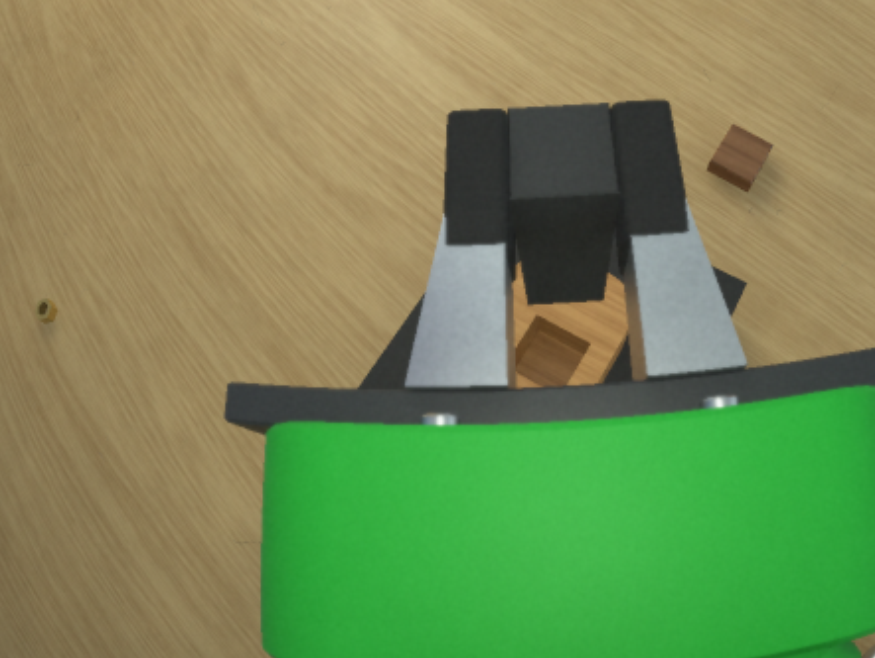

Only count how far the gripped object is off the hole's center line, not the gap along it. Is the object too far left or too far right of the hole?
right

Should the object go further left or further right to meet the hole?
left

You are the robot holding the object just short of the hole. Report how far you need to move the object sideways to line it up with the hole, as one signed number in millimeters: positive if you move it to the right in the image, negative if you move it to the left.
-4.6 mm

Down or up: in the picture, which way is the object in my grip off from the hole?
up

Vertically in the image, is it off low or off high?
High

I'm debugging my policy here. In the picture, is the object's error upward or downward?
Upward

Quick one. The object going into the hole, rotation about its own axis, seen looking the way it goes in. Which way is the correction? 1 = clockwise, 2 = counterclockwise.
1
